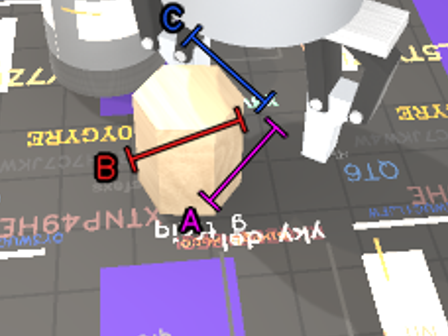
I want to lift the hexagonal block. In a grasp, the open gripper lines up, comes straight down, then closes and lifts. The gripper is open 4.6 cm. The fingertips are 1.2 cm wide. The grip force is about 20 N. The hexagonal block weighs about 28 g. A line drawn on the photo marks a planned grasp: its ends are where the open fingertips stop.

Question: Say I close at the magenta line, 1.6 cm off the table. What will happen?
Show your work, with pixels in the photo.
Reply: Open fingertips: (209, 201) and (276, 127)
Way in: clear.
The fingers overlap it by 2.8 cm from their tips.
They meet a corner or a slope.
That's too steep for friction to hold.
Answer: It slips out as the fingers close.
